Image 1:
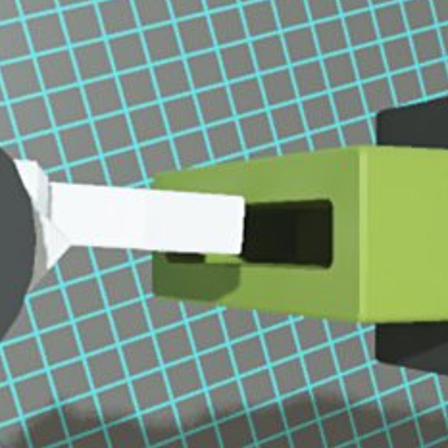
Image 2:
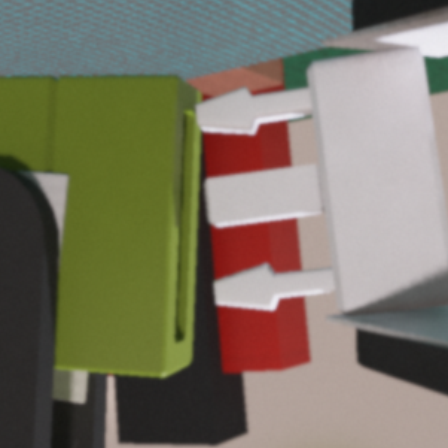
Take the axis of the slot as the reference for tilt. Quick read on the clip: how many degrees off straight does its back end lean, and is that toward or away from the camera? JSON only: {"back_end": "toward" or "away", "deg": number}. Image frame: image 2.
{"back_end": "away", "deg": 3}

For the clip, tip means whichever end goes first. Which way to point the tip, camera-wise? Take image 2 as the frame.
Away from the camera.

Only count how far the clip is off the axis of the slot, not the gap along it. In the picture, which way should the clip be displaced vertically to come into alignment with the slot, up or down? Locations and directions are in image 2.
Down

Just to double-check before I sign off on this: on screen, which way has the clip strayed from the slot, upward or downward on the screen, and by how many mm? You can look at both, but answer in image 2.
Upward, 3.1 mm

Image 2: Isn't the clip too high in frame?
Yes

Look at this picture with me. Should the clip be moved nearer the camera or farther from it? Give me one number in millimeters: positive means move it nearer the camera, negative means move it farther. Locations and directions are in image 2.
+1.5 mm

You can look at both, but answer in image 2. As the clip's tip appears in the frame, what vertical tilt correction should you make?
Tip tilted up

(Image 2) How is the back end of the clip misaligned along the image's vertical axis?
Tilted up

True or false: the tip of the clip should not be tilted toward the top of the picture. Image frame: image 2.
False
